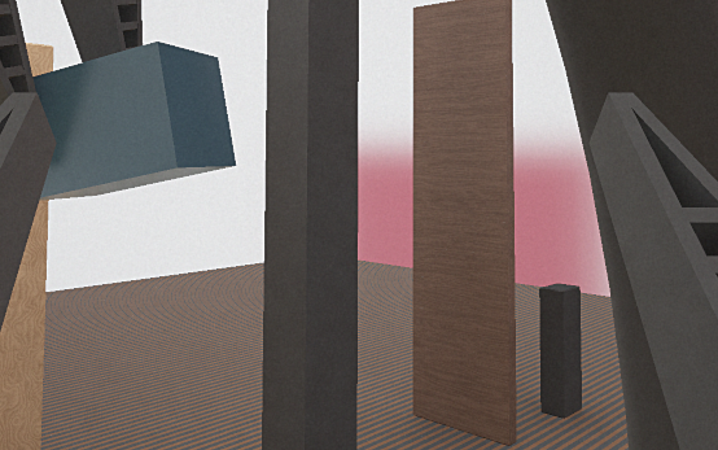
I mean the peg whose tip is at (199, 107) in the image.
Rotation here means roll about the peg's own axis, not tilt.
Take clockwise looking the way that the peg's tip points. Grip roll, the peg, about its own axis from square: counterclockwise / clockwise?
Counterclockwise
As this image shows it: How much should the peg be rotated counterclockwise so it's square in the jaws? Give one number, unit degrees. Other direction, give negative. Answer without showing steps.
13
